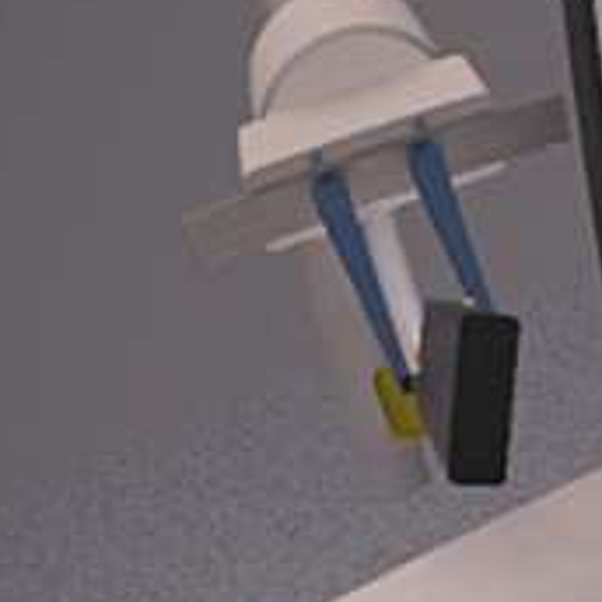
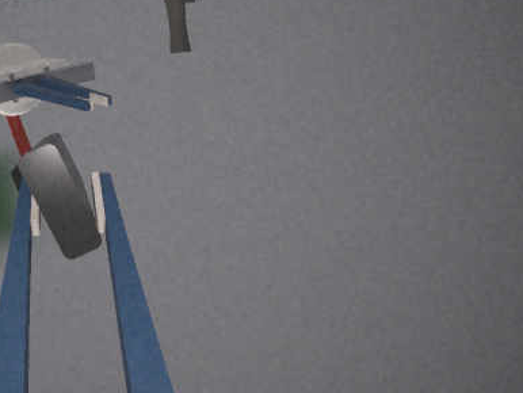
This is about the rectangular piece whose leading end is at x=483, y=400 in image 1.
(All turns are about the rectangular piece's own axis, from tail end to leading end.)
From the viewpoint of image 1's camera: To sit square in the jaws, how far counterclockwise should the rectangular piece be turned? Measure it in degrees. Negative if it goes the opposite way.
24

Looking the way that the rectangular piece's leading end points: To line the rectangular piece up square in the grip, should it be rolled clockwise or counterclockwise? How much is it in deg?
clockwise, 24 degrees

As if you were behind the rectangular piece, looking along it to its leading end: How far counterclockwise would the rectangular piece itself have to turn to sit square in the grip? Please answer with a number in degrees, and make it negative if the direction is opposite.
-24

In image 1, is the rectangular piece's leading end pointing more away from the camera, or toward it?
toward

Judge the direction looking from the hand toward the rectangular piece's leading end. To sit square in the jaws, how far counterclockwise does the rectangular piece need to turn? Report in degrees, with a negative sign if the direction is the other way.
-24
